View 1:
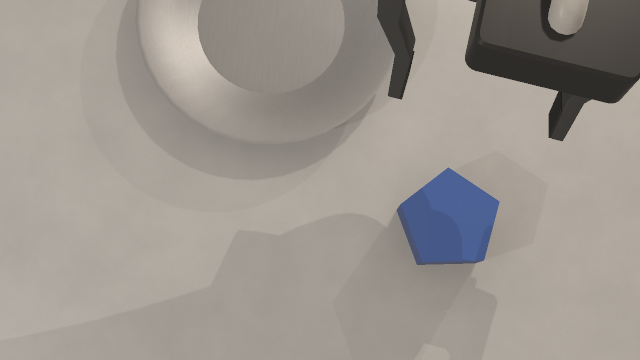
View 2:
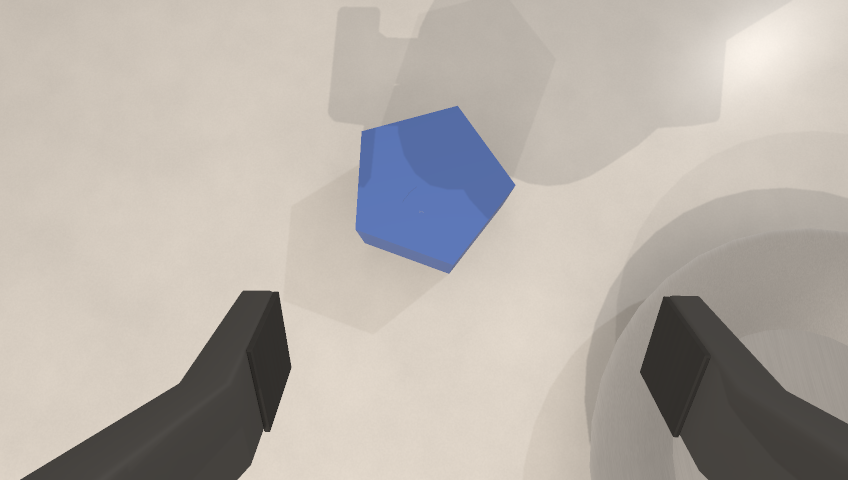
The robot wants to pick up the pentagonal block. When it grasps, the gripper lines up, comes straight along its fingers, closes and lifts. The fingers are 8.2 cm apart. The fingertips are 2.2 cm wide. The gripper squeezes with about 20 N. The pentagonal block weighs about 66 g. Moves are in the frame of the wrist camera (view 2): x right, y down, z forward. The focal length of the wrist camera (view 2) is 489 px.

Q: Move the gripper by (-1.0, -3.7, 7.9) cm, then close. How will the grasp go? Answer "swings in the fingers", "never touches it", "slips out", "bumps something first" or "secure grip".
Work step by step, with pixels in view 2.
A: Open fingertips: (318, 196) and (531, 199)
Their height above the table: 2.3 cm
Way in: clear.
The fingers overlap it by 1.8 cm from their tips.
Width at the pads: 5.8 cm
Once gripped, the pads press on it head-on.
Weight: about 66 g
Center of mass: (428, 192)
The pads can hold that.
Answer: secure grip
